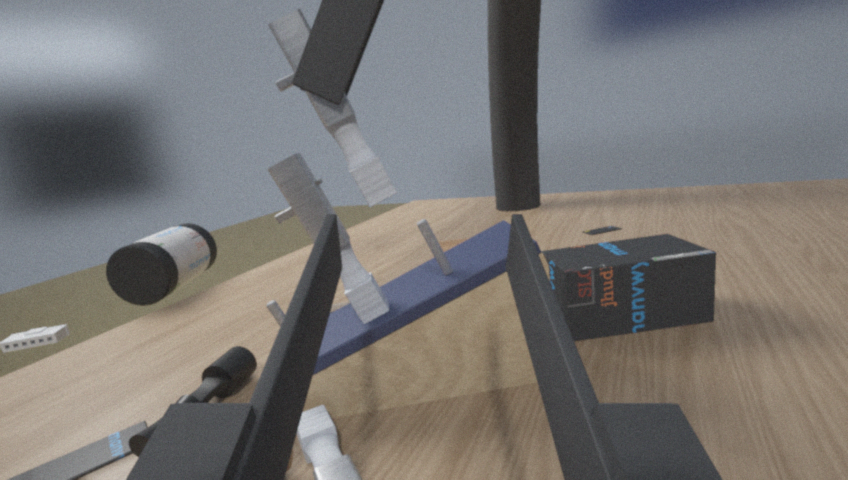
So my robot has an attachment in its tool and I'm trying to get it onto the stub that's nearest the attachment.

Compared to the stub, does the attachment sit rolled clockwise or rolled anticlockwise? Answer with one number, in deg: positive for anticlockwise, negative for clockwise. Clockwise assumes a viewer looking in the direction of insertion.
5

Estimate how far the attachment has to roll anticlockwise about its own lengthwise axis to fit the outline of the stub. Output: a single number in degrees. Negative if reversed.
-5

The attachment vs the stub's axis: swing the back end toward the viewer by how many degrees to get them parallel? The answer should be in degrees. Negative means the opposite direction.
0

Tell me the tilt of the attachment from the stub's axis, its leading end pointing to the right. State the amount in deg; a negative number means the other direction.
-1

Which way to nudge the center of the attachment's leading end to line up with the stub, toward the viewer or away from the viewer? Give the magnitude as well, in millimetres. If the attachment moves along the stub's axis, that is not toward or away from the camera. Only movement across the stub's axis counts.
Can't tell exactly from this view: probably between 2.0 mm toward and 8.0 mm away. I'd look again from closer, or from another side.

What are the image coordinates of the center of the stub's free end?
[420, 220]

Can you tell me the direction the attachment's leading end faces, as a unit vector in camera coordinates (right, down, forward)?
[0.45, 0.85, 0.25]

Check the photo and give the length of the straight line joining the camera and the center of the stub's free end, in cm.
21.2 cm

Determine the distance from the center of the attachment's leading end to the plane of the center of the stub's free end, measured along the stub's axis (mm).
18.2

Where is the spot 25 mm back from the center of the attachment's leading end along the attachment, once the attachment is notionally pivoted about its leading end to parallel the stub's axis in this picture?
[355, 150]

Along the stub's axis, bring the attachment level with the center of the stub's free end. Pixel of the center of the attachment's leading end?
[400, 232]
